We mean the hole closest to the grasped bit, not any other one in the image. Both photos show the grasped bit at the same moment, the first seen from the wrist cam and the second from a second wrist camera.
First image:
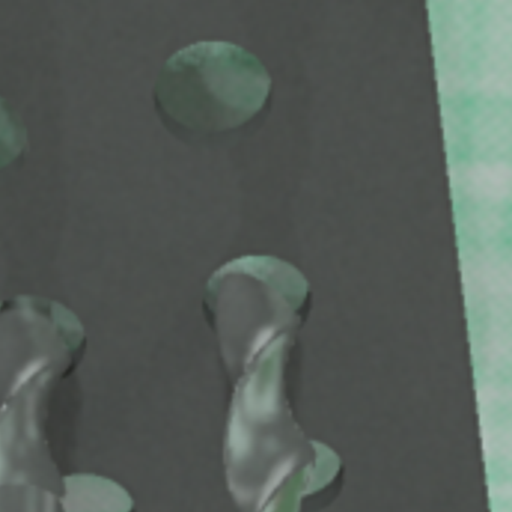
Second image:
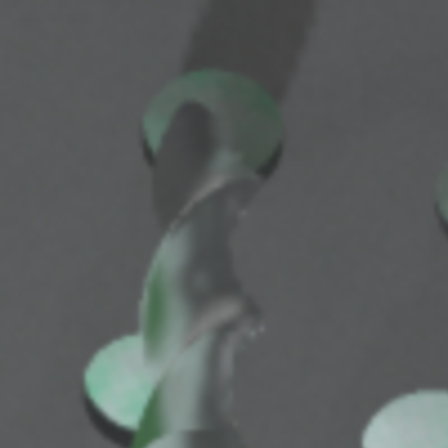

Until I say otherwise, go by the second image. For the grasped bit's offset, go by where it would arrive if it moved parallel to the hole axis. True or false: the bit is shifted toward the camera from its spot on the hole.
False
